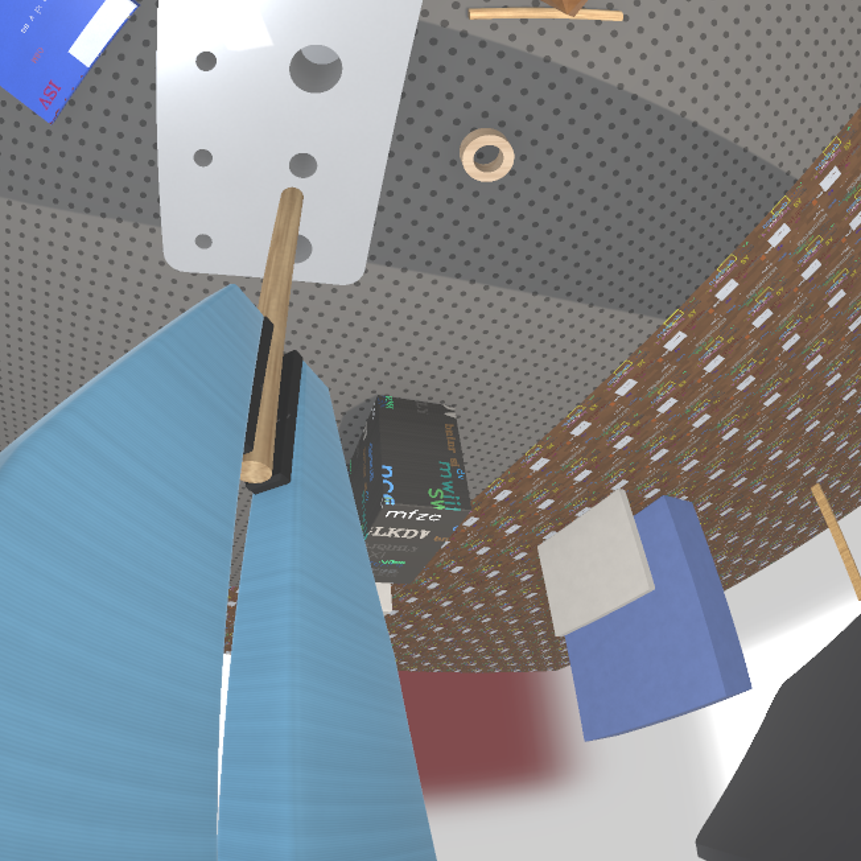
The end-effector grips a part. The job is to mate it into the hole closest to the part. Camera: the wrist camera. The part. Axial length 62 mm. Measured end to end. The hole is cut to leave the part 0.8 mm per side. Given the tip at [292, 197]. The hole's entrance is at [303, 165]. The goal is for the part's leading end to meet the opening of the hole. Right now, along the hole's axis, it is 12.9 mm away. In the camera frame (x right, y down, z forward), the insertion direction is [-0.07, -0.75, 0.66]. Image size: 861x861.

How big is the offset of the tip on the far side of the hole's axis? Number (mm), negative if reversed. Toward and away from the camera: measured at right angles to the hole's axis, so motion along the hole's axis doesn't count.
1.1

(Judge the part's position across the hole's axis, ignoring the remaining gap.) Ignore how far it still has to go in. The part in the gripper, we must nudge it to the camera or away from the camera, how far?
To the camera, 1.1 mm.

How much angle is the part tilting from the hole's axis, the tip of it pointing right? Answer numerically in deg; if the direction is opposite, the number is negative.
0

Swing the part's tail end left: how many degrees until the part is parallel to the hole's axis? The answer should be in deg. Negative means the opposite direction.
0
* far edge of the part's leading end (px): [290, 206]
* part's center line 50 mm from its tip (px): [261, 390]
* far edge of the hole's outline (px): [300, 177]
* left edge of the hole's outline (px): [289, 163]
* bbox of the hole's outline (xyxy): [288, 152, 317, 178]
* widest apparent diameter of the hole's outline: 28 px
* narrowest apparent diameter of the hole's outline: 25 px
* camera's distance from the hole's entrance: 12.0 cm
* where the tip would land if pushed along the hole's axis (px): [297, 169]
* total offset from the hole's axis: 1.5 mm
